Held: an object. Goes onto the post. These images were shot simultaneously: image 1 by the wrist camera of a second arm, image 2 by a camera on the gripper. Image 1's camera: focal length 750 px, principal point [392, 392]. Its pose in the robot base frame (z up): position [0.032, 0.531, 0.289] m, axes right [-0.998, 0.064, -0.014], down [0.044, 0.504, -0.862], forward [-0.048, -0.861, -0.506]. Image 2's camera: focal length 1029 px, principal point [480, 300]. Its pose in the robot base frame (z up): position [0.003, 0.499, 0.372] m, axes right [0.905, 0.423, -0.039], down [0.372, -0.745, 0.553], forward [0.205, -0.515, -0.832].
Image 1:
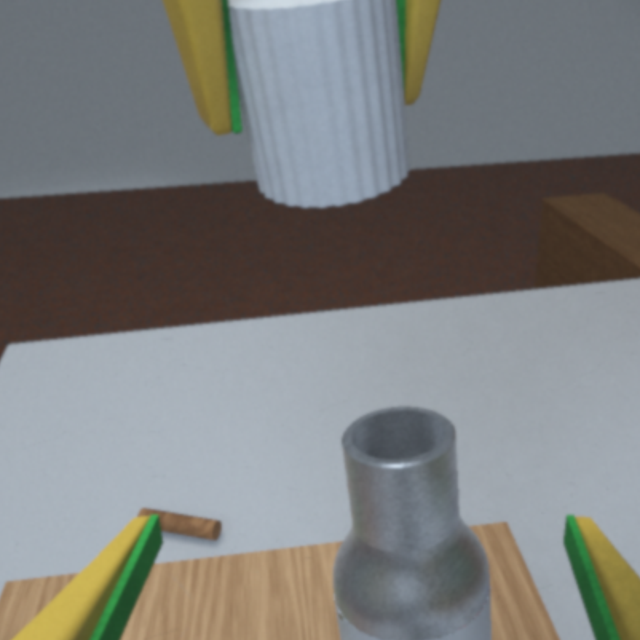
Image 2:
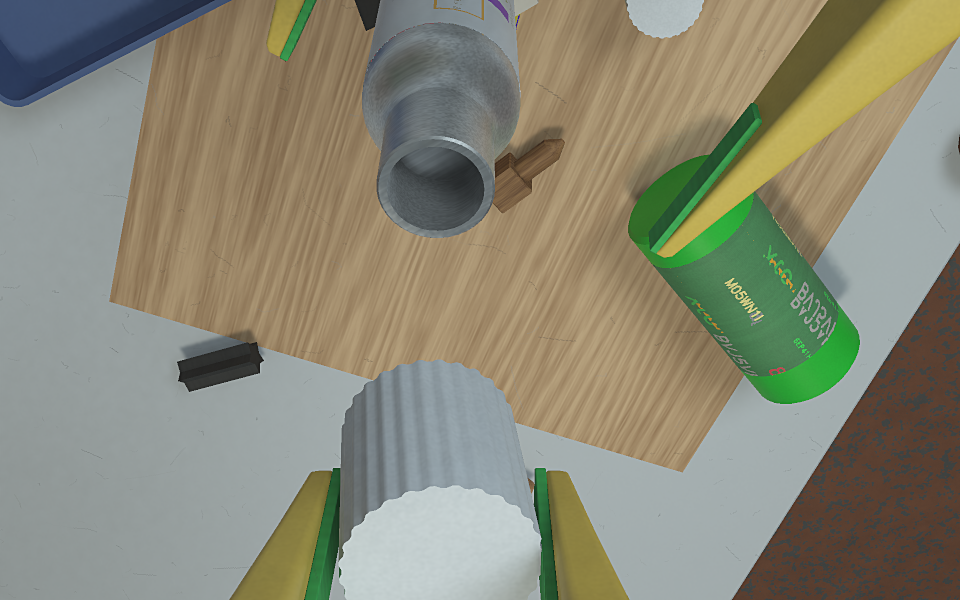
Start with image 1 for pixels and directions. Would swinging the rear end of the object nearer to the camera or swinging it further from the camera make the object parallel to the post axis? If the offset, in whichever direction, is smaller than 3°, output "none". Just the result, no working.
further
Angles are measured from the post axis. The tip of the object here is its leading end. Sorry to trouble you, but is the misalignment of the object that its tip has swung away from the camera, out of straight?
Yes
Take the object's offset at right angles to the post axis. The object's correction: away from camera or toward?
Toward the camera.
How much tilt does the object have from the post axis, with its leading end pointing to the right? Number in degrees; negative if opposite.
+2
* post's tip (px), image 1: [398, 433]
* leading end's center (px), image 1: [334, 173]
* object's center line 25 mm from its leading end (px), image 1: [309, 11]
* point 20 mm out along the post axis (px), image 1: [389, 331]
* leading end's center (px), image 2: [428, 433]
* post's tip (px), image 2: [435, 189]
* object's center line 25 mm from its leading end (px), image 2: [440, 549]
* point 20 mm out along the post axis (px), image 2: [431, 256]
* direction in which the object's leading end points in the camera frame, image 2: [-0.10, -0.48, 0.87]
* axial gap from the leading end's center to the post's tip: 43.6 mm
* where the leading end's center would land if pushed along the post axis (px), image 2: [438, 263]
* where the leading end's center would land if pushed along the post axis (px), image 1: [359, 399]
